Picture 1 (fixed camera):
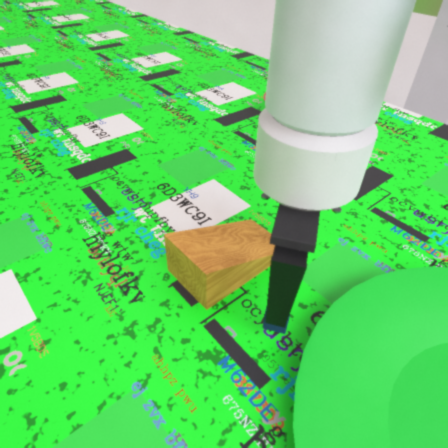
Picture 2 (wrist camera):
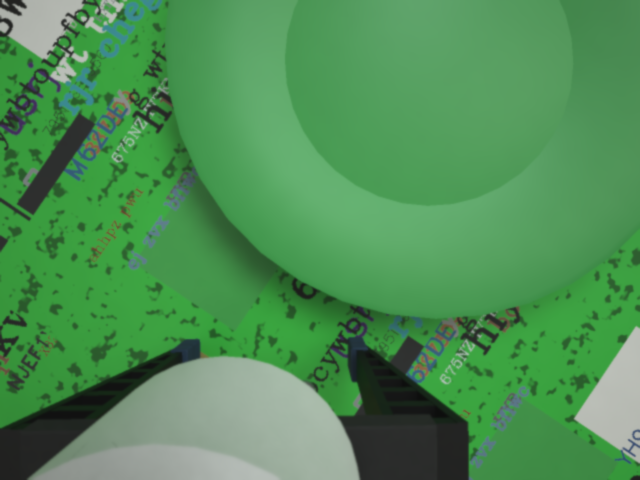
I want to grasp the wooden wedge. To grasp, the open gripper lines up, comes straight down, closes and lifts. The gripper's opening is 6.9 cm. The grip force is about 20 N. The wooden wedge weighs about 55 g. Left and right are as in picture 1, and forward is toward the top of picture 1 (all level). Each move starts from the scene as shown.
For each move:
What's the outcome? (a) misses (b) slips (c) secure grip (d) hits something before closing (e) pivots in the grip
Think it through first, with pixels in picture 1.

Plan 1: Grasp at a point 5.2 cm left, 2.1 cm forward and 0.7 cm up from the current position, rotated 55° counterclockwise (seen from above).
Open fingertips: (184, 228) and (241, 281)
Their height above the table: 1.9 cm
Way in: clear.
The fingers overlap it by 1.2 cm from their tips.
Width at the pads: 4.7 cm
Once gripped, the pads press on it head-on.
Weight: about 55 g
Center of mass: (219, 256), 0.7 cm horizontally from the middle of where it's gripped
The pads can hold that.
Answer: c

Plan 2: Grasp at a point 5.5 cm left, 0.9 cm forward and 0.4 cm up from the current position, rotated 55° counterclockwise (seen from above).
Open fingertips: (179, 241) and (237, 298)
Their height above the table: 1.6 cm
Way in: clear.
The fingers overlap it by 1.9 cm from their tips.
Width at the pads: 4.8 cm
Once gripped, the pads press on it head-on.
Weight: about 55 g
Center of mass: (219, 256), 1.7 cm horizontally from the middle of where it's gripped
The pads can hold that.
Answer: c
